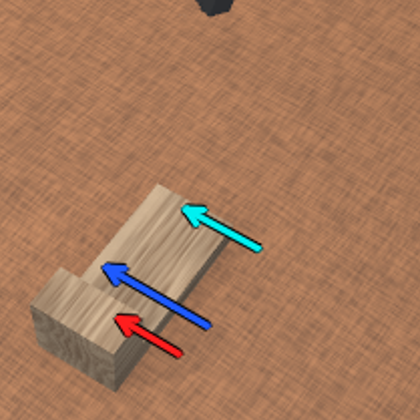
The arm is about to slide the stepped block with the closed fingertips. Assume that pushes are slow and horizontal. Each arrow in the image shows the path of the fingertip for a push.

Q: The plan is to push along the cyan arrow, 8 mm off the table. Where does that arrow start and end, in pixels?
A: From (258, 248) to (186, 209)

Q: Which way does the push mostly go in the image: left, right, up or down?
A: left

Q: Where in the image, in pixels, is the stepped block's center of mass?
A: (122, 296)

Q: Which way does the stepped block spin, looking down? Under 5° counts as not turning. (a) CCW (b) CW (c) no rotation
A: a
